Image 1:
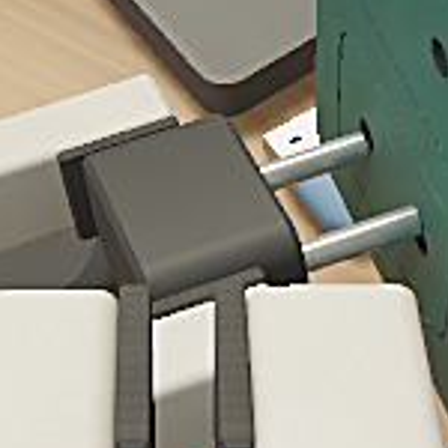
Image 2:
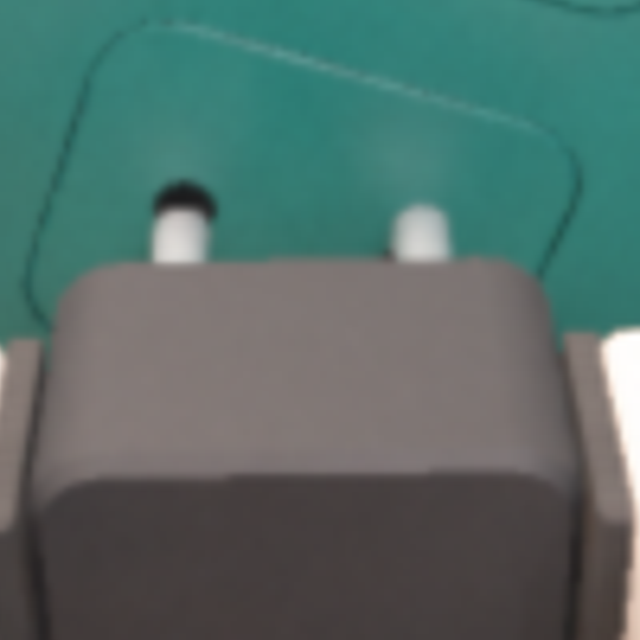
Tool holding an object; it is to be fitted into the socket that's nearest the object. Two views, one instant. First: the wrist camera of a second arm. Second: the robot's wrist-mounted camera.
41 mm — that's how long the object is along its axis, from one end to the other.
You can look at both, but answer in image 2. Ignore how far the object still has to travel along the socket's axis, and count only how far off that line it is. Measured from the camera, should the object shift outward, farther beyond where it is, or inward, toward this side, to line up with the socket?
Outward

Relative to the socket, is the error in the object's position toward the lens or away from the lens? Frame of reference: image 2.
Toward the lens

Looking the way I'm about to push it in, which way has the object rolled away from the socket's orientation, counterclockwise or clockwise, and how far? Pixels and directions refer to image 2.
Counterclockwise, 19°.

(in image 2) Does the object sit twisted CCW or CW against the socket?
It sits twisted 19° CCW.
